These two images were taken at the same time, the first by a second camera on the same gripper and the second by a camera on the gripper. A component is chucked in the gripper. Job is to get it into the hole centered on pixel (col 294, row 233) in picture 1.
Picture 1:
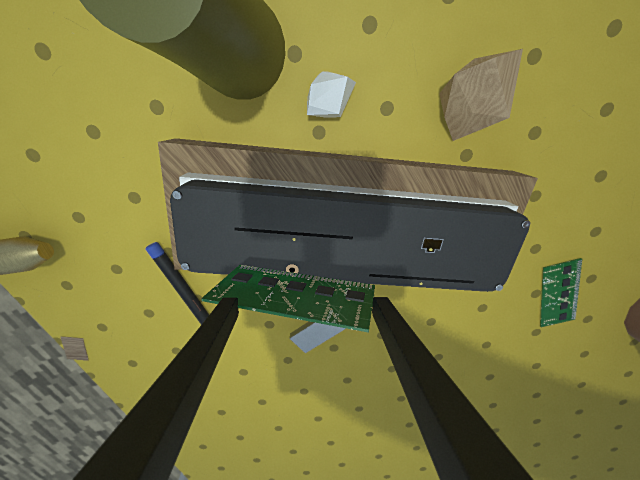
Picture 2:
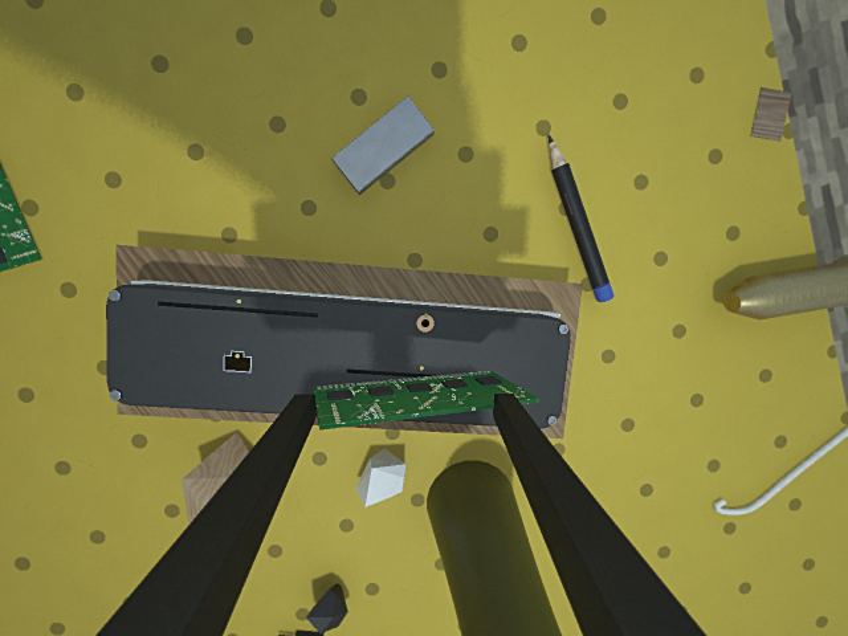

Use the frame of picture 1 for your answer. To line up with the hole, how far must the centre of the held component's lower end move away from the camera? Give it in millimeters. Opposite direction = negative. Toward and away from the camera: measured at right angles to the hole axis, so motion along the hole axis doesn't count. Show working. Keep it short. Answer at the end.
Picture 1: leading end at [303, 275], hole at [294, 233]
Picture 2: leading end at [409, 379], hole at [421, 375]
Let g be the gap along the axis, d the offset away from picture 1's camera, and s the offset to the right in picture 1
s ≈ 7.3 mm
In picture 1 it looks 20.8 mm out along the axis: 0.4 g + 0.92 d - 0.05 s = 20.8
In picture 2 it looks 0.6 mm out along the axis: 0.27 g - 0.93 d - 0.26 s = 0.6
Solving: g = 35.4 mm, d = 7.6 mm
Answer: -7.6

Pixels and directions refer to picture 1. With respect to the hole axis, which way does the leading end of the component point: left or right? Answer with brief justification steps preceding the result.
Leading end at [303, 275]
30 mm back along its center line: [282, 309]
If it were straight, that would be at [302, 313]
The difference has a component of 19.8 px left
At about 2.39 px/mm, that's 19.8 / 2.39 = 8.3 mm
Its rear end leans asin(8.3 / 30) = 16° that way, so its leading end points right
Answer: Right

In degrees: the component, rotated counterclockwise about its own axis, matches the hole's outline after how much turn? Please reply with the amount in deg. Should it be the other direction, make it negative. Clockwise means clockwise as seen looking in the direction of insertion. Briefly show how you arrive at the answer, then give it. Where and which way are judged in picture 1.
Across its leading end, its midline runs from [242, 266] to [372, 285]
Matched to the hole, that would run from [242, 262] to [371, 290]
So it's rolled about 4° counterclockwise
Answer: -4
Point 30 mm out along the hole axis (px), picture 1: [291, 256]
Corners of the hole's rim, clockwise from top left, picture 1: [236, 227], [351, 236], [350, 239], [236, 230]
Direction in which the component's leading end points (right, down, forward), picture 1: [0.24, -0.36, 0.90]
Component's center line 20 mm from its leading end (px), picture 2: [425, 397]
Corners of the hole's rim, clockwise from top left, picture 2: [348, 368], [492, 378], [491, 382], [348, 373]
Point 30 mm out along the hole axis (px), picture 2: [424, 395]
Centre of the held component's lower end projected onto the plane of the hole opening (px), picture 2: [407, 359]
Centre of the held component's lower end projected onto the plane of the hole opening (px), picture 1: [305, 245]
